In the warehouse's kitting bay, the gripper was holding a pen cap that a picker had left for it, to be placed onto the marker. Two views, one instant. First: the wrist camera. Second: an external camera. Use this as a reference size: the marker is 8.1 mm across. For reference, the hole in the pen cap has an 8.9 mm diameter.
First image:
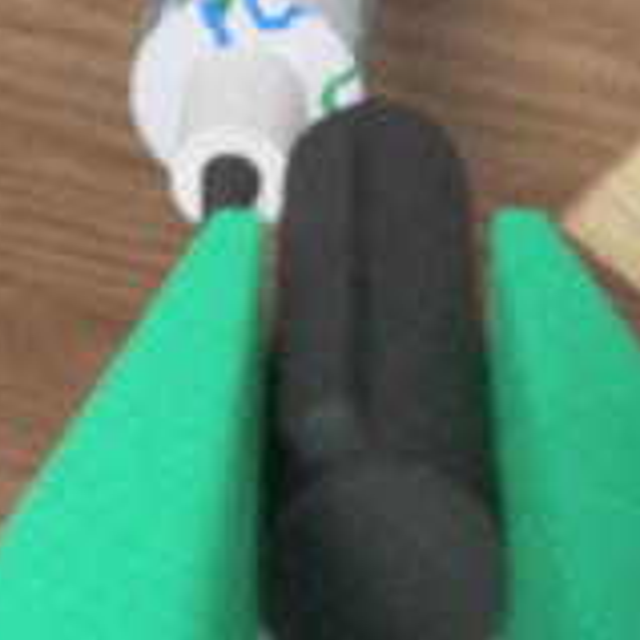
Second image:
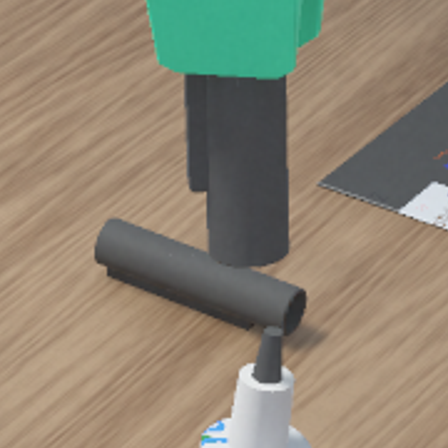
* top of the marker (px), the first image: (220, 237)
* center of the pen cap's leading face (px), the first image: (374, 188)
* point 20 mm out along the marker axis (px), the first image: (184, 429)
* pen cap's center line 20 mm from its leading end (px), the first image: (377, 327)
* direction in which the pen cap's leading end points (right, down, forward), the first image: [0.00, -0.21, 0.98]
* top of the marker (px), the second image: (273, 331)
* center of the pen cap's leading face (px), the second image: (248, 252)
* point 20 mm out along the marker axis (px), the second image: (293, 193)
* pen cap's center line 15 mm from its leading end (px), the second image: (246, 145)
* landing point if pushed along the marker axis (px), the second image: (244, 287)
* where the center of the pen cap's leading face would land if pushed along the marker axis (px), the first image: (378, 143)

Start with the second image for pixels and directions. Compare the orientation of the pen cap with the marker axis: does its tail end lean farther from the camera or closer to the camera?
farther

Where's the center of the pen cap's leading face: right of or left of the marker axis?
left

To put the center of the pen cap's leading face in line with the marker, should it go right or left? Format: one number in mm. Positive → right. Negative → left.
+5

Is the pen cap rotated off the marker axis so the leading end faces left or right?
right

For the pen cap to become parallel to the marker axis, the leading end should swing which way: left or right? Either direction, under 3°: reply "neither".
left

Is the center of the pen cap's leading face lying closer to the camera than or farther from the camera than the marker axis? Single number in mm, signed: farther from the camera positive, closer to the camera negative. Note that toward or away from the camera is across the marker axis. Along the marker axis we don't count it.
+11

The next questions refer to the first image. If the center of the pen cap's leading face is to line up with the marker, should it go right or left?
left

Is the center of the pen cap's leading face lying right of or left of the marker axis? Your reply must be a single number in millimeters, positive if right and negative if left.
+9
